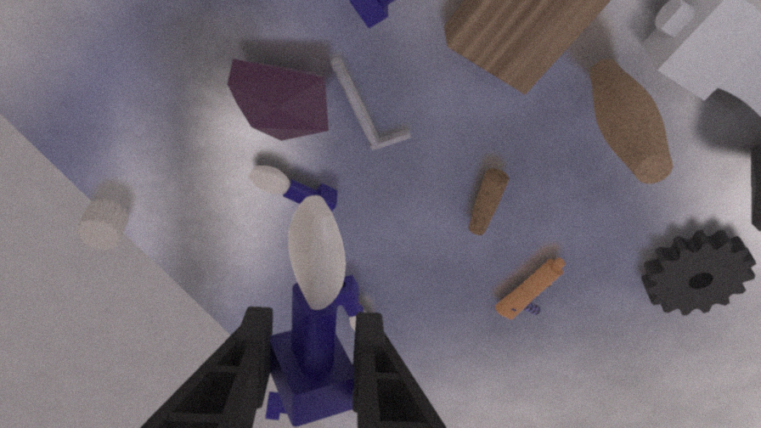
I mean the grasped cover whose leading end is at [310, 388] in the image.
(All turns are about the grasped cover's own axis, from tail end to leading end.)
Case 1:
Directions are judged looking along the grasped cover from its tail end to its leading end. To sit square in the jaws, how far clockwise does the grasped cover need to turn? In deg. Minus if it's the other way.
24

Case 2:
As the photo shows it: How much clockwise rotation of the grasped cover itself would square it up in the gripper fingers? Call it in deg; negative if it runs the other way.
24

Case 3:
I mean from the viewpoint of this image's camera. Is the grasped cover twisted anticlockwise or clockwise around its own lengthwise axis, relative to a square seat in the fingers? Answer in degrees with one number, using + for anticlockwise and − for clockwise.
24

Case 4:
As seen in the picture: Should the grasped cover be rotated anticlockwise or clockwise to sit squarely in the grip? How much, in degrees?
clockwise, 24°
